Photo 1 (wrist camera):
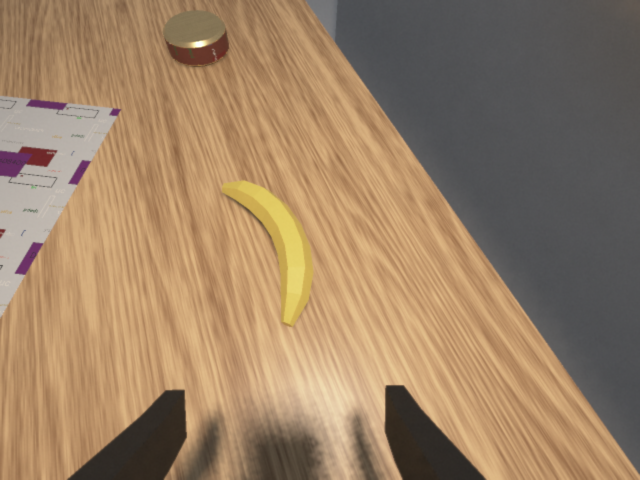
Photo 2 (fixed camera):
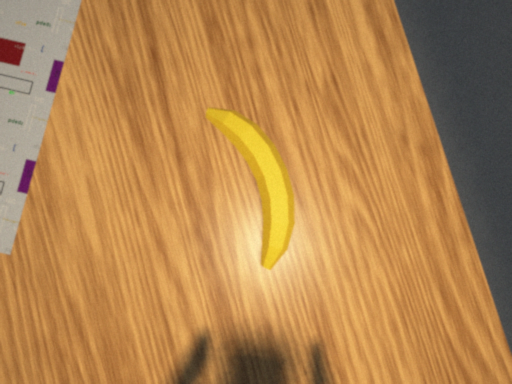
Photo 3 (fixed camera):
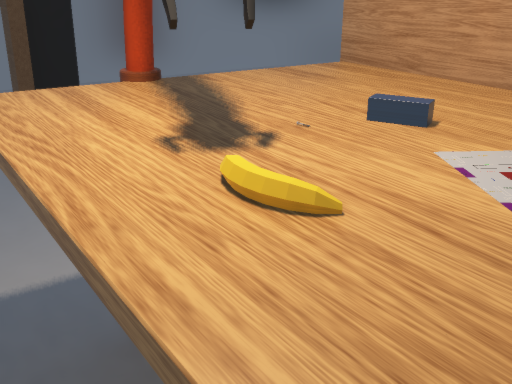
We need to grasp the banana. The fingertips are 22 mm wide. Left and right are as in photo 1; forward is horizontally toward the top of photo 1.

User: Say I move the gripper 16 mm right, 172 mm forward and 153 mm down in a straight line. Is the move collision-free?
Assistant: No
